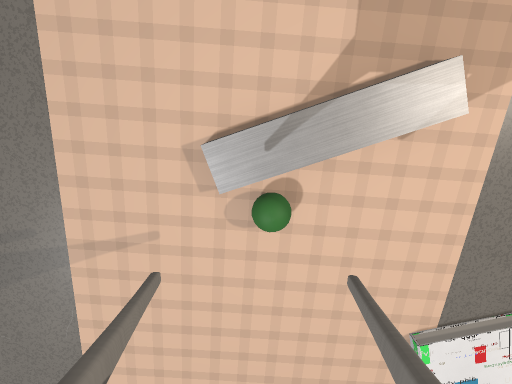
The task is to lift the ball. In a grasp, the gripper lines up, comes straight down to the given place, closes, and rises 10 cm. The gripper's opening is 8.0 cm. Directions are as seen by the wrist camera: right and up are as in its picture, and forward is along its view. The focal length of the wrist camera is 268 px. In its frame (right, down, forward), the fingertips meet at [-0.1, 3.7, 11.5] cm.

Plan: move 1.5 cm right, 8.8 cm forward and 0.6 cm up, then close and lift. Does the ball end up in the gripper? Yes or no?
No
